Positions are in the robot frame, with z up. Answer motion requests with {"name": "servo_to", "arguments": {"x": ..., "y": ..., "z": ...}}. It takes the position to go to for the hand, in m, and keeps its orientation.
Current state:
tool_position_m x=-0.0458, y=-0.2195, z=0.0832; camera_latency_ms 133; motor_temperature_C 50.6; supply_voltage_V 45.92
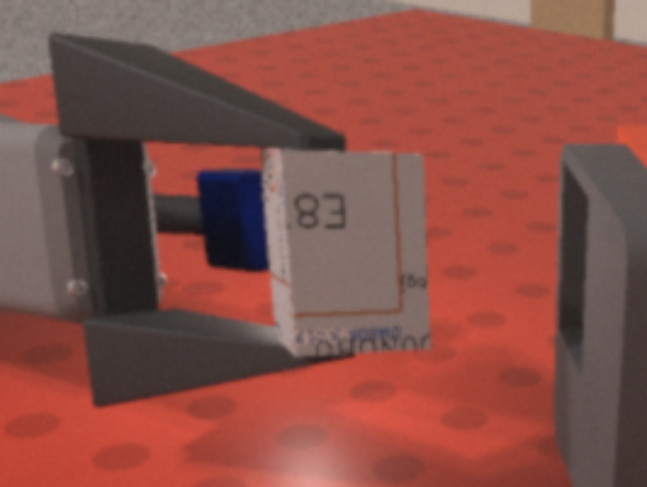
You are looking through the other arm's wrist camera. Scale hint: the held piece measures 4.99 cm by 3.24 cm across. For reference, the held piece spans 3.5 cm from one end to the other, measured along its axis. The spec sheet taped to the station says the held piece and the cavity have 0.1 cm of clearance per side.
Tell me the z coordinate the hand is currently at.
0.0832 m
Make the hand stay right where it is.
{"name": "servo_to", "arguments": {"x": -0.0458, "y": -0.2195, "z": 0.0832}}
